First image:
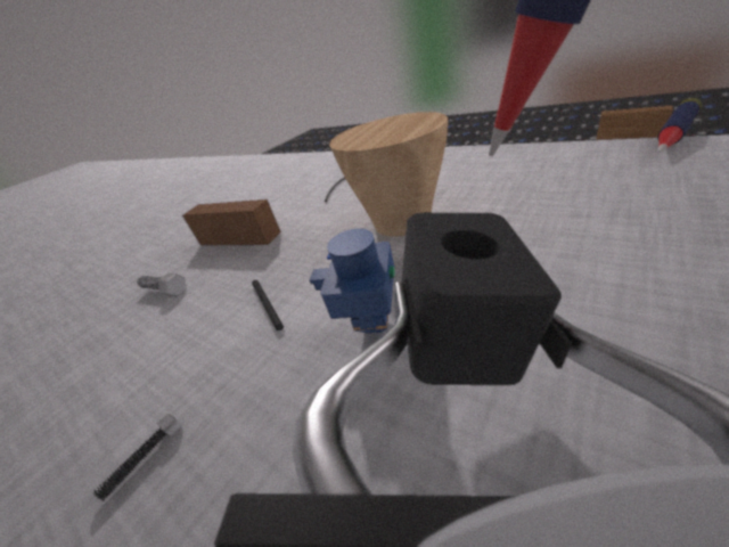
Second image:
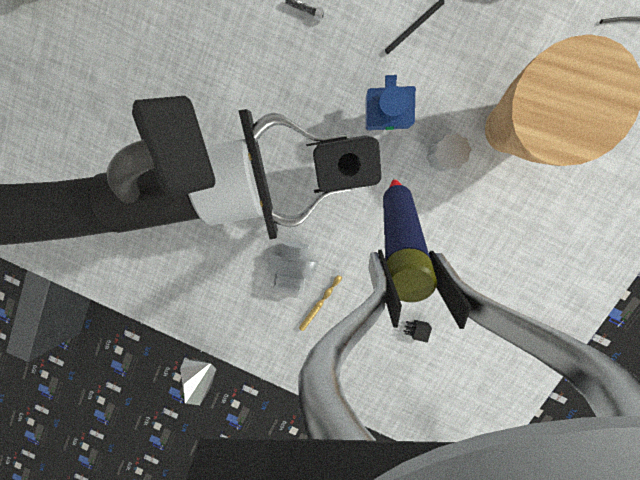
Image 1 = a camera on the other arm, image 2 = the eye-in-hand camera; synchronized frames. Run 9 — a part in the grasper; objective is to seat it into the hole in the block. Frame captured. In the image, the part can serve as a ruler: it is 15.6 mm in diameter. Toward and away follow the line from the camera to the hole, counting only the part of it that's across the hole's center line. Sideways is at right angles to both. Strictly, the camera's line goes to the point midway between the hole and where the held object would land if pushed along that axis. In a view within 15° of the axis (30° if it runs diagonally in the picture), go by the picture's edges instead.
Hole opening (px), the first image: (469, 243)
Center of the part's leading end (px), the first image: (490, 155)
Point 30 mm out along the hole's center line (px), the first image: (494, 131)
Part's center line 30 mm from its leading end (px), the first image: (536, 43)
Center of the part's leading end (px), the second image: (394, 178)
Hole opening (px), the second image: (349, 165)
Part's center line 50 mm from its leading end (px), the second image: (399, 209)
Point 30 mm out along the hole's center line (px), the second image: (352, 171)
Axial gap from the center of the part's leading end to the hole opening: 16.8 mm
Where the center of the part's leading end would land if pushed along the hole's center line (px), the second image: (389, 174)
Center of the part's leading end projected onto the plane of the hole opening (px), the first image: (479, 204)
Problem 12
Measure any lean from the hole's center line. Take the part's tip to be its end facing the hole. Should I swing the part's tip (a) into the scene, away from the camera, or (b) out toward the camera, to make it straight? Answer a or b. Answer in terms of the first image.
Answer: b
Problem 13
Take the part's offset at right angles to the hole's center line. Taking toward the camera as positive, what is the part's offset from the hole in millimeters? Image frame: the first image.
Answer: -29.4 mm
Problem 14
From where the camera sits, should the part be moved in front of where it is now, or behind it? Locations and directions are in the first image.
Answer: in front
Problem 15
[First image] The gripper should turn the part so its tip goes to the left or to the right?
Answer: So the tip goes to the right.
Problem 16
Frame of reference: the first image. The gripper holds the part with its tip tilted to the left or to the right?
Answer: The tip is tilted to the left.
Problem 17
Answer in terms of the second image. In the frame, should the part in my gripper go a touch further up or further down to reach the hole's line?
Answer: up
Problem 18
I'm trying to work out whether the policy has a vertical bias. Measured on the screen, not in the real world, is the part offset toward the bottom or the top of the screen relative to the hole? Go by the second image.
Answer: Bottom
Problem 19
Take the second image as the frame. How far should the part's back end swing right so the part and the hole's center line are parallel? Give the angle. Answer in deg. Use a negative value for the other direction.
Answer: 8
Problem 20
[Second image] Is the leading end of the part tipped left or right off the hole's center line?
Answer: Right
